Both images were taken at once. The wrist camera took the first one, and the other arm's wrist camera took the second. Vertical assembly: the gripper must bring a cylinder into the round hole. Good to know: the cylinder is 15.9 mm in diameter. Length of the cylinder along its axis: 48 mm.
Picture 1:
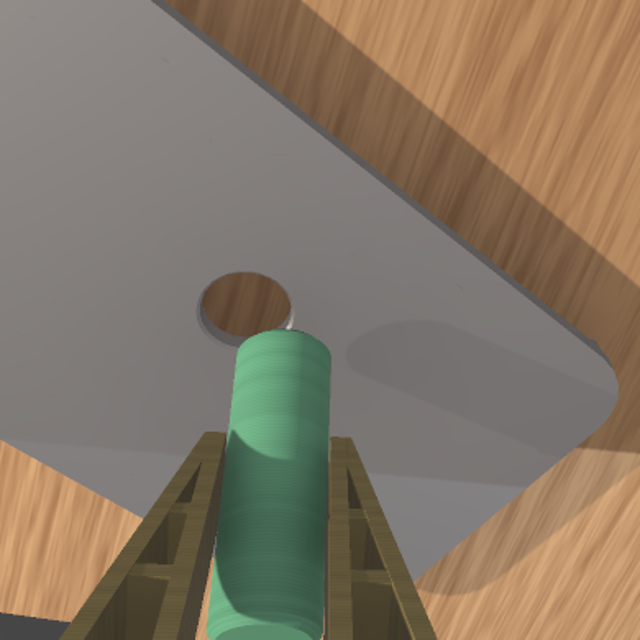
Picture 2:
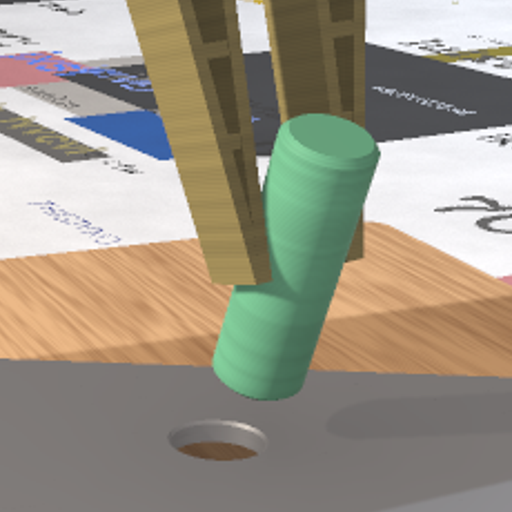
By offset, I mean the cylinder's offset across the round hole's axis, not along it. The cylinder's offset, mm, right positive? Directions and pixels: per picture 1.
7 mm

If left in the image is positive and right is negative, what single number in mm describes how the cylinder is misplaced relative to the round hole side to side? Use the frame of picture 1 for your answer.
-7 mm

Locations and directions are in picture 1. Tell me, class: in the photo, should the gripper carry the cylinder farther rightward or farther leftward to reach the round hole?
It should carry it farther leftward.

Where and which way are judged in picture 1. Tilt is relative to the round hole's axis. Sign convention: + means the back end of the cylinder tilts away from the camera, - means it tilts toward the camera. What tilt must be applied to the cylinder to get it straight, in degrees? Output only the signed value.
-19

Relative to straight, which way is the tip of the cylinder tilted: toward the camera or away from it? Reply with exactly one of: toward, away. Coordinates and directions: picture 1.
toward
